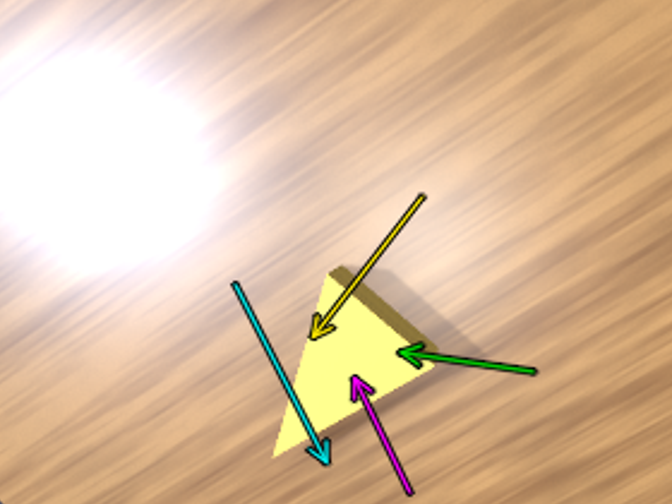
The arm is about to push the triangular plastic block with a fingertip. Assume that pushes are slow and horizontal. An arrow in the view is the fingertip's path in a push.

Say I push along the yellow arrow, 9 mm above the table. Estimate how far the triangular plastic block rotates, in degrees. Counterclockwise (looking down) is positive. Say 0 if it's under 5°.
46

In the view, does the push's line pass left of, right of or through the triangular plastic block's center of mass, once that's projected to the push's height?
Left of it

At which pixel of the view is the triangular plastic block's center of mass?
(350, 358)

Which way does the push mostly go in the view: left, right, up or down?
down

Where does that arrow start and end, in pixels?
From (422, 196) to (313, 336)
